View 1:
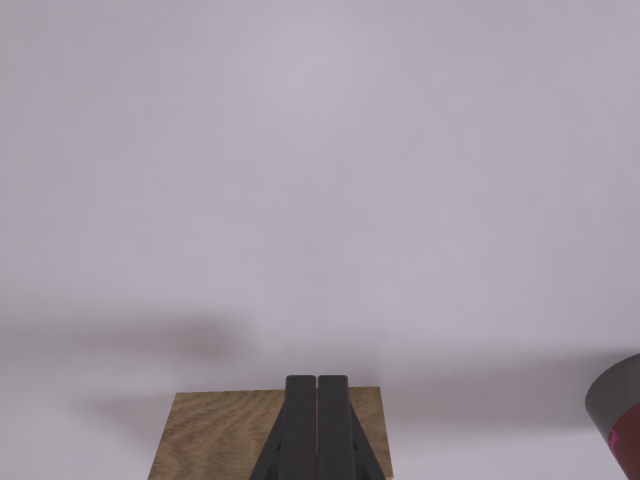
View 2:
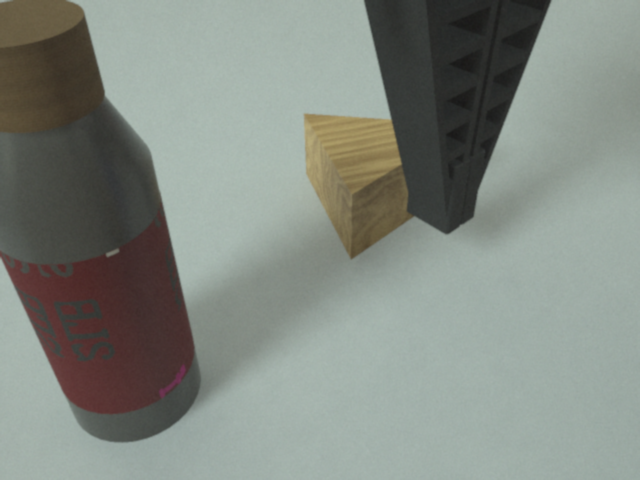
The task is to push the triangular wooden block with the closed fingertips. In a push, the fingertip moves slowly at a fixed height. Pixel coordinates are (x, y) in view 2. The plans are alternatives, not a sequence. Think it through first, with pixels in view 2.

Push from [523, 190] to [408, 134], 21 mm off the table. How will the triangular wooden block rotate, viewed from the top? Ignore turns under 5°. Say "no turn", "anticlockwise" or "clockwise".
Center of mass: [372, 173]
Looking along the push, its line passes 30 mm right of the center of mass.
Pushing on the right turns it counterclockwise.
Answer: anticlockwise

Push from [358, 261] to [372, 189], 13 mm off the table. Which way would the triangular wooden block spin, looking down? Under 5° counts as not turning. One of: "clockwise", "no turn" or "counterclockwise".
Center of mass: [372, 173]
Looking along the push, its line passes 1 mm right of the center of mass.
The fingertip meets that side 54° from head-on, so it slides along it, and the force ends up left of the center of mass.
That turns it clockwise.
Answer: clockwise

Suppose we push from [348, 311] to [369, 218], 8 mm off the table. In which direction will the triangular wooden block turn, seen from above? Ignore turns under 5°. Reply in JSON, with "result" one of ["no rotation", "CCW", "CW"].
Center of mass: [372, 173]
Looking along the push, its line passes 2 mm right of the center of mass.
The fingertip meets that side 55° from head-on, so it slides along it, and the force ends up left of the center of mass.
That turns it clockwise.
Answer: {"result": "CW"}

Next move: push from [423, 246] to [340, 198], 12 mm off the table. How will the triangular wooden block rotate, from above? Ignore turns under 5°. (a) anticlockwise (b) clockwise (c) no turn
Center of mass: [372, 173]
Looking along the push, its line passes 19 mm left of the center of mass.
Pushing on the left turns it clockwise.
Answer: b

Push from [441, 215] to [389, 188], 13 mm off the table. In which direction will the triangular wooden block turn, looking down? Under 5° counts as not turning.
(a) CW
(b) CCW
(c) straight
Center of mass: [372, 173]
The line of the push goes through the center of mass.
That leaves almost no lever to turn it.
Answer: c
